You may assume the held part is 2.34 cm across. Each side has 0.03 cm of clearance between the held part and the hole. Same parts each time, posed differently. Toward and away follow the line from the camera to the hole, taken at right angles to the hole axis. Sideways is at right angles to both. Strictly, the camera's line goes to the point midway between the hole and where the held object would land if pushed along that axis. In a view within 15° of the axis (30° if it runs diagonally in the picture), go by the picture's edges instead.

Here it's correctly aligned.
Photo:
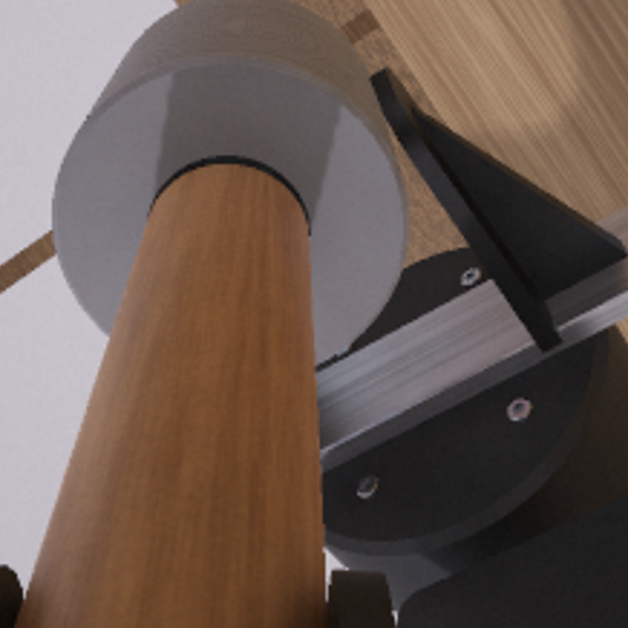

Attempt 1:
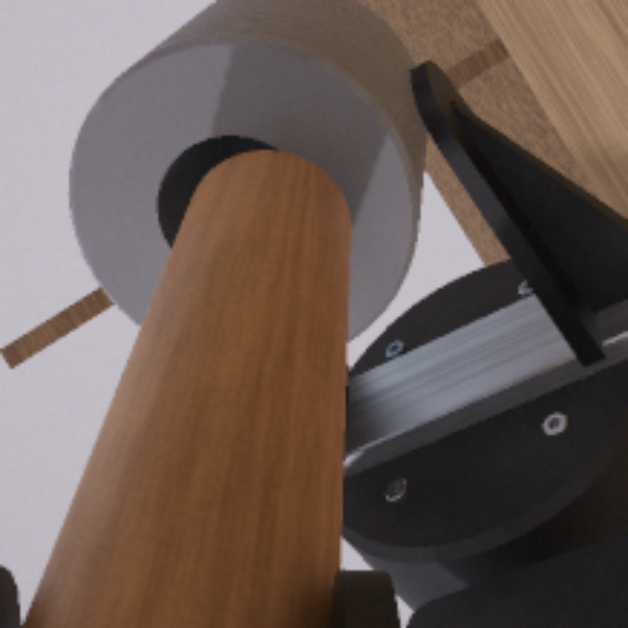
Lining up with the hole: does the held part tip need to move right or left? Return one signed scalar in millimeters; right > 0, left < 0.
-4.9

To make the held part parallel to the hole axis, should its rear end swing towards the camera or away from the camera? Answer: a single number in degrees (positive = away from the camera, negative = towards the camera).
-0.3

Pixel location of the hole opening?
[236, 213]

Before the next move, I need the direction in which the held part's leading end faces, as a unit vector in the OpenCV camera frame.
[0.06, -0.41, 0.91]

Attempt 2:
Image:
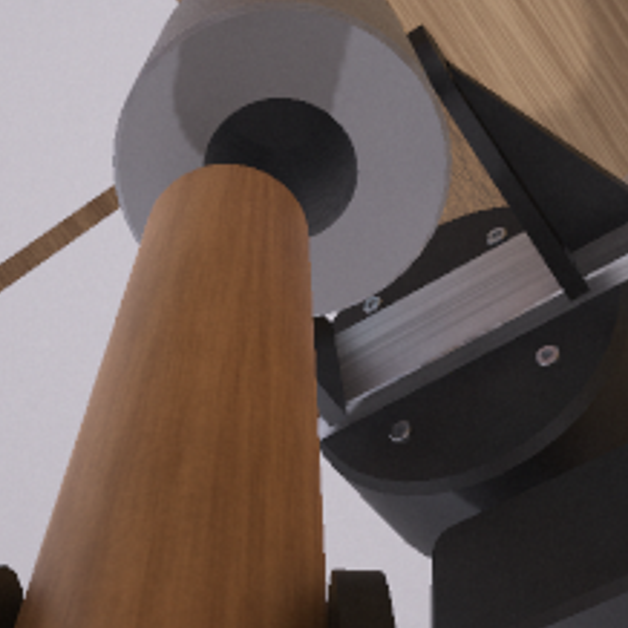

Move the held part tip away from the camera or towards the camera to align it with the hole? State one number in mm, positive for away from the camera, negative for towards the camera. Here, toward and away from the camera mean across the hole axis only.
-6.0

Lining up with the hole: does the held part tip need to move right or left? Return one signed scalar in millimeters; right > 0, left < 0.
7.0

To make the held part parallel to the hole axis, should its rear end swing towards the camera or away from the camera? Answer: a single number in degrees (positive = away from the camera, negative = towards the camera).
0.0

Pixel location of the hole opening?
[280, 172]

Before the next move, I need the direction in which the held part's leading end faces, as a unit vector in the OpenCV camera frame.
[-0.01, -0.38, 0.93]

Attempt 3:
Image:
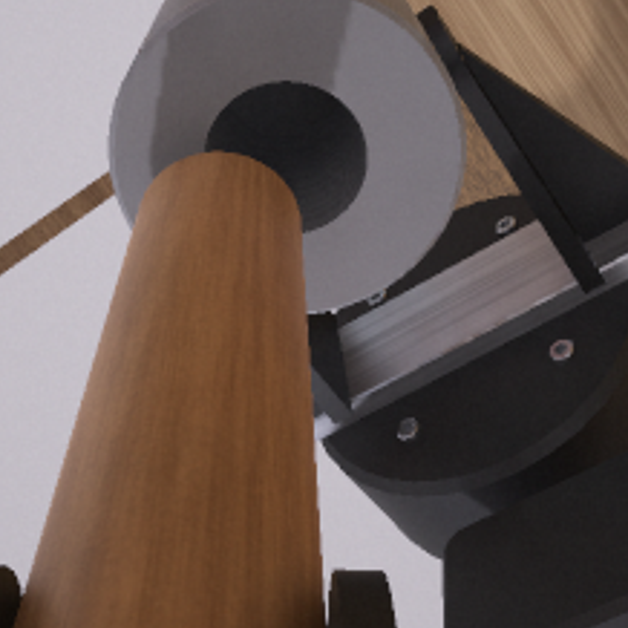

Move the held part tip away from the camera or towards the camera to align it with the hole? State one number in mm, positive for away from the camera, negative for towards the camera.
-8.6

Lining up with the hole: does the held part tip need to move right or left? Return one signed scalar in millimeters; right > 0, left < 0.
8.9

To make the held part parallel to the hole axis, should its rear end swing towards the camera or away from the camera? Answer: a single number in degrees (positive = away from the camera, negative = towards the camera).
-0.7

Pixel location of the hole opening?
[285, 160]

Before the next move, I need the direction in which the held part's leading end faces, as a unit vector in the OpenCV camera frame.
[-0.03, -0.40, 0.91]

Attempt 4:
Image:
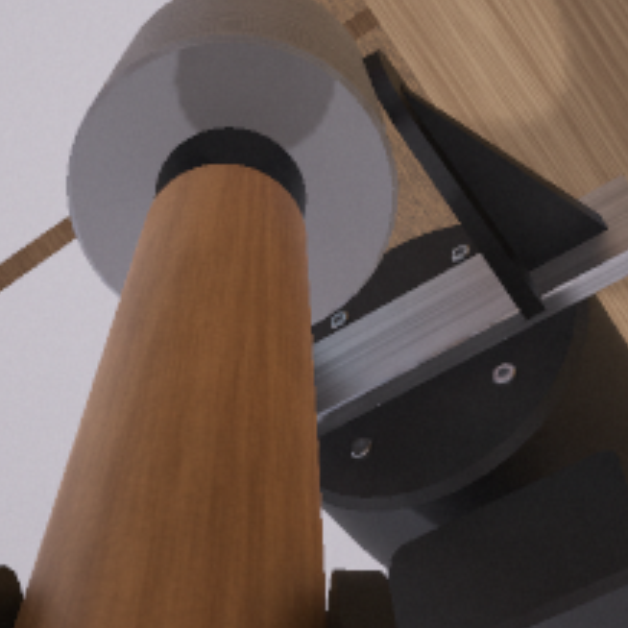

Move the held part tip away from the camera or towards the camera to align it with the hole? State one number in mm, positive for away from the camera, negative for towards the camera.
-0.1

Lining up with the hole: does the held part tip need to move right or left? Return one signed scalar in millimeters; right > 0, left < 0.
0.0

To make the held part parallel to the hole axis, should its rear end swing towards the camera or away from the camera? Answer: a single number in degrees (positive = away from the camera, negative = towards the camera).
0.0

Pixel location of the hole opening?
[230, 199]

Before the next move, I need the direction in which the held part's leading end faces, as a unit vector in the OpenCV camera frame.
[-0.02, -0.38, 0.93]

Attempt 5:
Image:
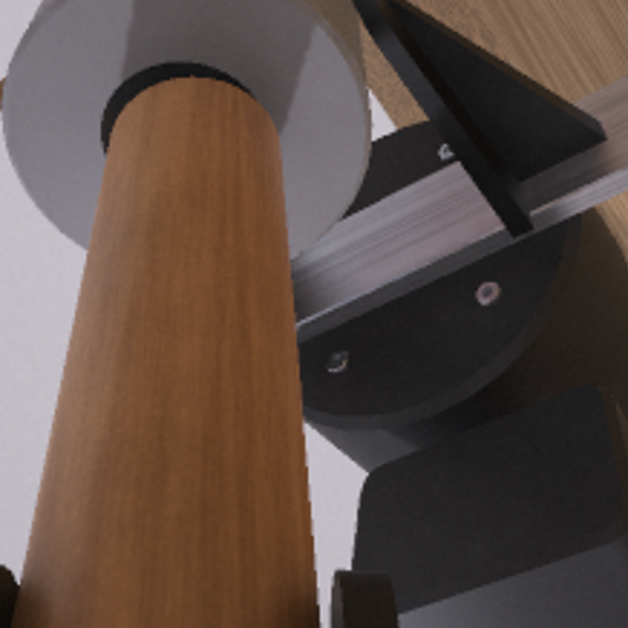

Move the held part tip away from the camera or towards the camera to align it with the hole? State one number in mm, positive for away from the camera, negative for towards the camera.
0.9

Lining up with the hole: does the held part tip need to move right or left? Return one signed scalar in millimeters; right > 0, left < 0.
-1.7

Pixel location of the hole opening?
[185, 138]

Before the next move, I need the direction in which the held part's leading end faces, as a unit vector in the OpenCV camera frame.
[-0.06, -0.55, 0.84]

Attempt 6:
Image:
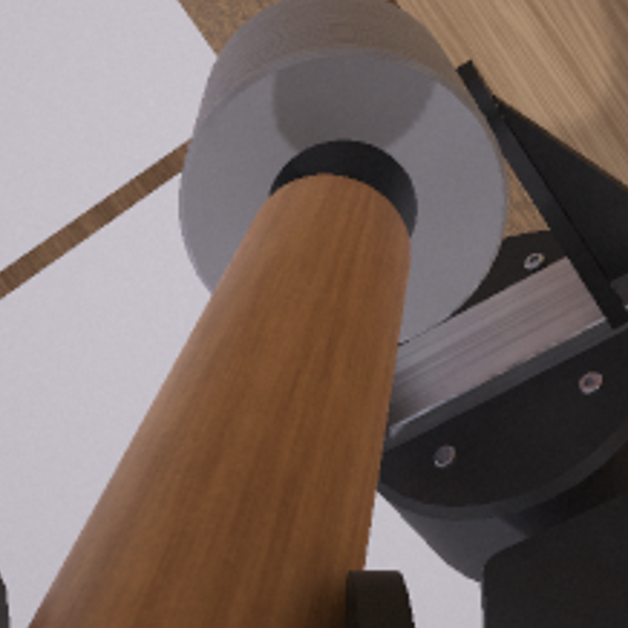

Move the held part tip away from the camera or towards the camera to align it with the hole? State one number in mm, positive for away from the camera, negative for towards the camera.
0.6

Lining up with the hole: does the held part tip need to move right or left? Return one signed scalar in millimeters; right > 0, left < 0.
2.3

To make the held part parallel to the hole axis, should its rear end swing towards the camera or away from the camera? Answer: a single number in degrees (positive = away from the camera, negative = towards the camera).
2.2

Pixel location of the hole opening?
[342, 211]

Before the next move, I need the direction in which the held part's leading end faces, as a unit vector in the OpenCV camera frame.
[0.16, -0.36, 0.92]

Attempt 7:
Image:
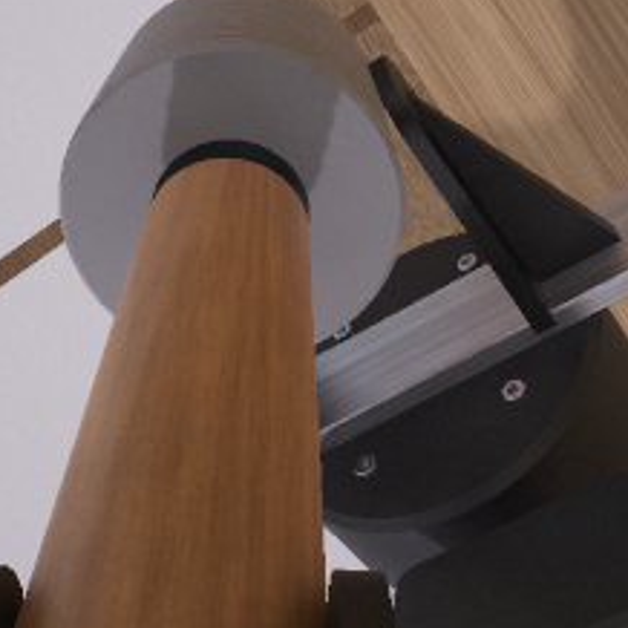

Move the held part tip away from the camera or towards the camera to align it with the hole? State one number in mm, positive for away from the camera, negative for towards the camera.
0.2

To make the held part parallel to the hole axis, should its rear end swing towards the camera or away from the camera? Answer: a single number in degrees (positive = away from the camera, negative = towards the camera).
-0.4

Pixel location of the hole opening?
[230, 214]

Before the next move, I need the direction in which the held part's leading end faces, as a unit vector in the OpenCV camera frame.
[-0.01, -0.39, 0.92]
